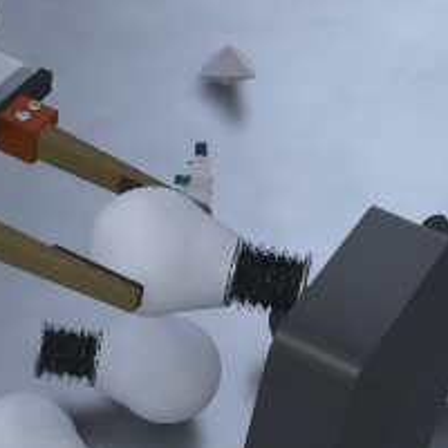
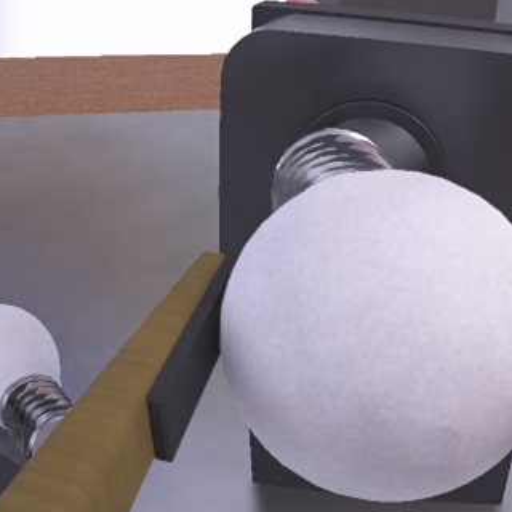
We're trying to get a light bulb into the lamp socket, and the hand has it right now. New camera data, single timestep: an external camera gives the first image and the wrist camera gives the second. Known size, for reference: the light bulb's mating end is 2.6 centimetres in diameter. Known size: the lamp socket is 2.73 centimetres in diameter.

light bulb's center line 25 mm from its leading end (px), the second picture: [351, 239]
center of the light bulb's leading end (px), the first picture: [304, 288]
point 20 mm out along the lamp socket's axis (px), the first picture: [262, 285]

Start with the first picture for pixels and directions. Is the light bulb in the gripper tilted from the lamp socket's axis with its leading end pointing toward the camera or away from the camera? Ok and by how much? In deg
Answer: 11° away

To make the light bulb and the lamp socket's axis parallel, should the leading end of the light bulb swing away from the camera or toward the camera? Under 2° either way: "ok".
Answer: toward
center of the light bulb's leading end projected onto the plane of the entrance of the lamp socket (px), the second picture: [335, 173]
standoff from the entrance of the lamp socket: 6.9 mm
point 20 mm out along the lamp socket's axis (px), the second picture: [359, 214]
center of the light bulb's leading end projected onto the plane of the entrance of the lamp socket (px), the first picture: [322, 297]
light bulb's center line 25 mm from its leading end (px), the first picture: [234, 272]
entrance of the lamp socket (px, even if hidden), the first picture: [314, 308]
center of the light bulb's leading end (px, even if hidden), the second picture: [331, 184]

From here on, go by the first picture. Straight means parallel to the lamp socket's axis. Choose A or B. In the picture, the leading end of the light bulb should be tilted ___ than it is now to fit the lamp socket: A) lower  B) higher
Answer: A

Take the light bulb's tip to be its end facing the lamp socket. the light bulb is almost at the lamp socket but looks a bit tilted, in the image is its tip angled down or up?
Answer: its tip is angled up.

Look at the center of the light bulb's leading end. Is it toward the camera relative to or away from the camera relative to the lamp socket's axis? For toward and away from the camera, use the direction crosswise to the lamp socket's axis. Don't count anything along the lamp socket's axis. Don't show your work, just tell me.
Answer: away

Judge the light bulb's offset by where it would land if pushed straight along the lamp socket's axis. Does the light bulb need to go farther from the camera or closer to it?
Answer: Closer to the camera, by 5.0 mm.
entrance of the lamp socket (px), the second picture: [367, 178]
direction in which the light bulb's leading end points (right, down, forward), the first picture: [0.96, 0.24, -0.14]
